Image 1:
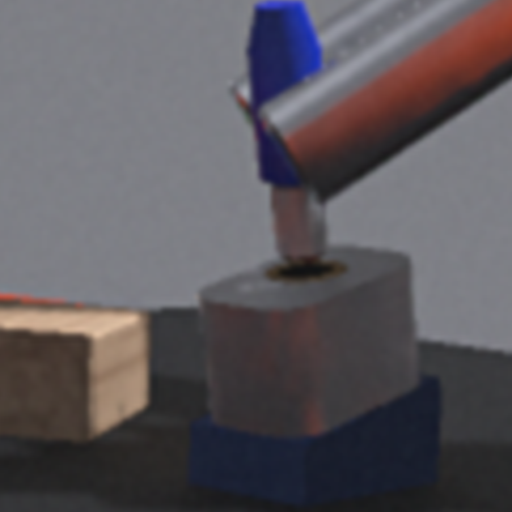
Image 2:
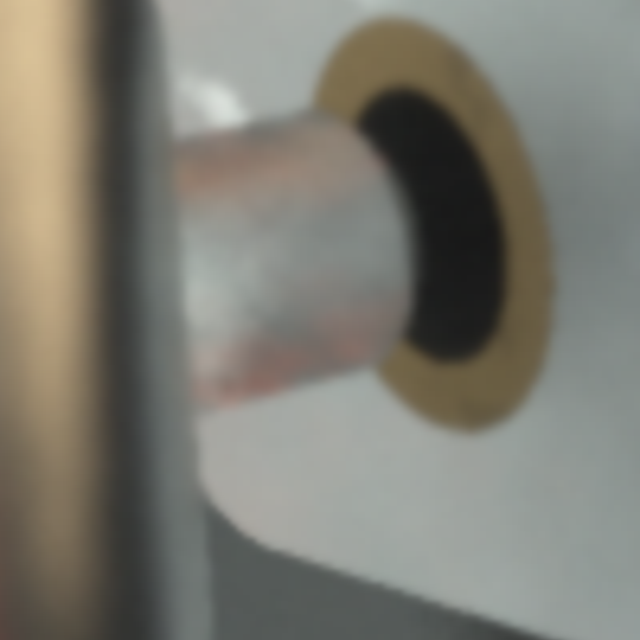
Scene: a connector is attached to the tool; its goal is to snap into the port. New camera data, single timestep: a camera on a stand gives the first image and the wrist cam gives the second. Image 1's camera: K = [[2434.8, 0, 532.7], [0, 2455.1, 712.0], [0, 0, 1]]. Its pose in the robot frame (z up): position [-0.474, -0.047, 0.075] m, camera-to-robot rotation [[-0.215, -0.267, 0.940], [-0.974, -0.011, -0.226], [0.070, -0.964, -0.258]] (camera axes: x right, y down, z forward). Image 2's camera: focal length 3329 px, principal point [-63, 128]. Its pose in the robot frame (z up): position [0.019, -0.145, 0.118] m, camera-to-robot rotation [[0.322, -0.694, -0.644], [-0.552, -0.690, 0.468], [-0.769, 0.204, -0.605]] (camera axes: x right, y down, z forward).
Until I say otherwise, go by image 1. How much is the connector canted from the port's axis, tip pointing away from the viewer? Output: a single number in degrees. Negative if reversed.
0
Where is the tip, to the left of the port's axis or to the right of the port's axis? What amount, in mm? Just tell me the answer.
left, 0.3 mm
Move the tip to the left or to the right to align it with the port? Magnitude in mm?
right, 0.3 mm
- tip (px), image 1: [303, 257]
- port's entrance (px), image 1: [306, 271]
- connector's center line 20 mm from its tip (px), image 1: [292, 140]
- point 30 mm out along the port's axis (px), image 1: [289, 94]
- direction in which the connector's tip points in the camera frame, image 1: [0.05, 0.90, 0.43]
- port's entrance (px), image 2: [424, 225]
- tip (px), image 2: [365, 231]
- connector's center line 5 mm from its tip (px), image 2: [240, 263]
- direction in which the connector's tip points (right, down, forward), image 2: [0.89, -0.20, 0.42]
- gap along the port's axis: 2.3 mm
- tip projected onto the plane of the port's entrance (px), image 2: [421, 217]
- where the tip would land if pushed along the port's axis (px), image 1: [304, 271]
